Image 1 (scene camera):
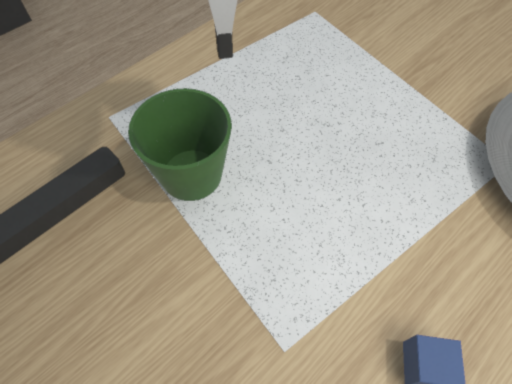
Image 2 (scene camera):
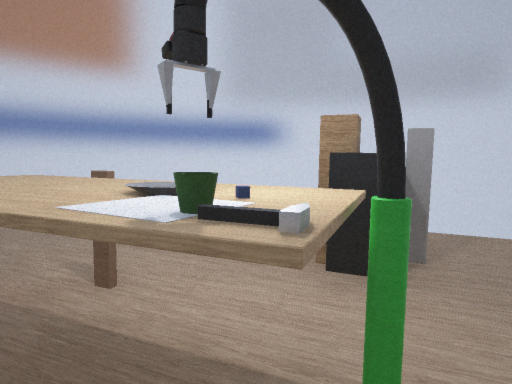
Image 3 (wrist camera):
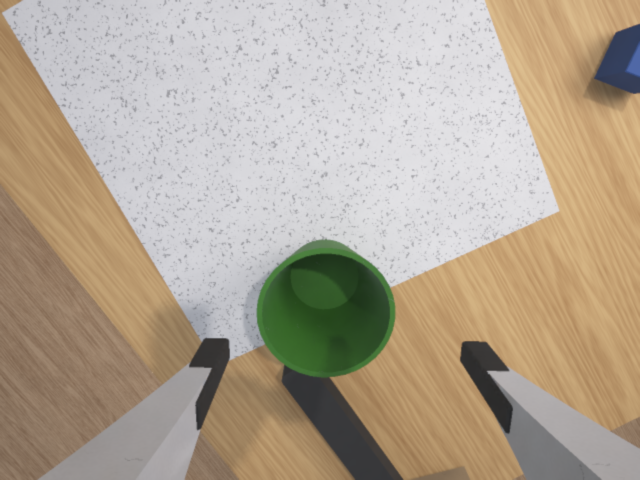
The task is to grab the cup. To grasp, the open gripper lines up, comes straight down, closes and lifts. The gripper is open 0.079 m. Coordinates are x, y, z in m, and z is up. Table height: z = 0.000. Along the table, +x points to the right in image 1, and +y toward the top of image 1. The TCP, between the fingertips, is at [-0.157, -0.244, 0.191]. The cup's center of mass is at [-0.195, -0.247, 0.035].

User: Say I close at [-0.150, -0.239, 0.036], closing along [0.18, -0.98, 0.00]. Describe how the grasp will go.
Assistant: It slips out as the fingers close.
